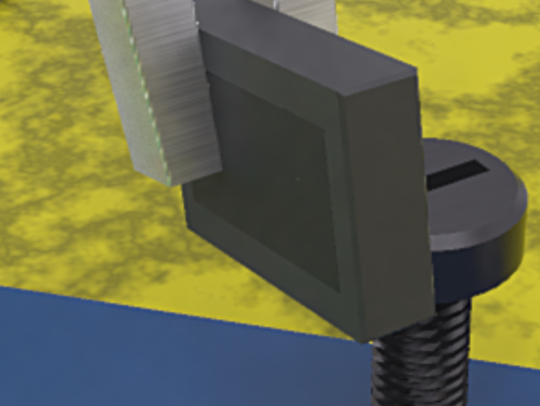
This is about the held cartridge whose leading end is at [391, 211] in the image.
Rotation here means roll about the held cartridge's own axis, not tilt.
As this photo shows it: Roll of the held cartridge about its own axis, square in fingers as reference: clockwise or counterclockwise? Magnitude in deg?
1 degree clockwise

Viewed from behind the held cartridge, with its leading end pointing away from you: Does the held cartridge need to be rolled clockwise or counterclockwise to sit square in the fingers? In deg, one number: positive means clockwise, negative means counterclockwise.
1
